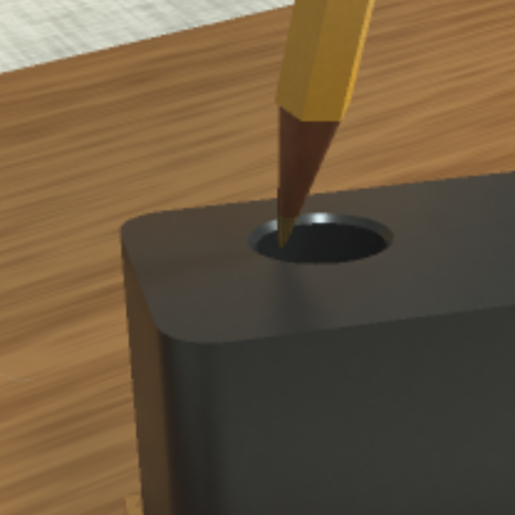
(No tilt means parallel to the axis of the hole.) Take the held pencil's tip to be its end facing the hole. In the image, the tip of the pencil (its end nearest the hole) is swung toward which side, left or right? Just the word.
left
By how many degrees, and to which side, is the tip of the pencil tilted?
12° to the left
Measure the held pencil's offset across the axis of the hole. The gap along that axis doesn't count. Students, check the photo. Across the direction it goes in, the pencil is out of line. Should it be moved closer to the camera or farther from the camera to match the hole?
Farther
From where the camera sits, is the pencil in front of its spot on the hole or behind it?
in front
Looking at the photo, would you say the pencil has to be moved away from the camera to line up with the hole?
Yes
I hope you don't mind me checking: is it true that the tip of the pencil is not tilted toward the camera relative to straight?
Yes
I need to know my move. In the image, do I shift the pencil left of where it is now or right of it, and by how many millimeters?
Right of it, 4.4 mm
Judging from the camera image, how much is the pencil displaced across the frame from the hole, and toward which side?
4.4 mm toward the left
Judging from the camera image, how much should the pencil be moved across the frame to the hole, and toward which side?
4.4 mm toward the right
